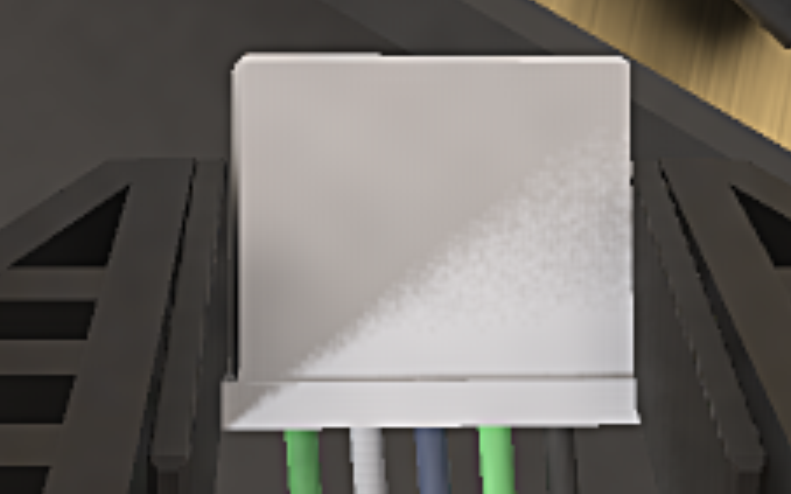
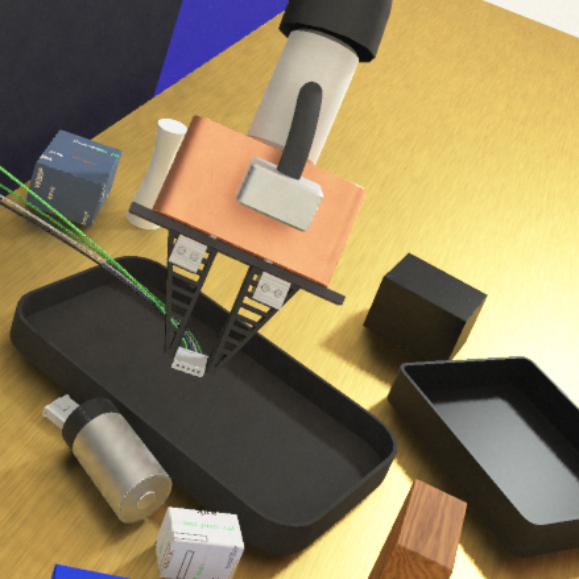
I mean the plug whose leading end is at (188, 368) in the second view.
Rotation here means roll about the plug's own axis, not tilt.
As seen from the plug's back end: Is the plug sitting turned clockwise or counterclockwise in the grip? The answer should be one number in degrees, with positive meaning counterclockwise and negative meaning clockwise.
-6

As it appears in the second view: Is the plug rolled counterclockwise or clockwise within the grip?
Counterclockwise

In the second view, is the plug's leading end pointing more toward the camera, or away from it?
Toward

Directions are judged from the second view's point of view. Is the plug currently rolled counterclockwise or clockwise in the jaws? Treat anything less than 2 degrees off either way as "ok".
Counterclockwise
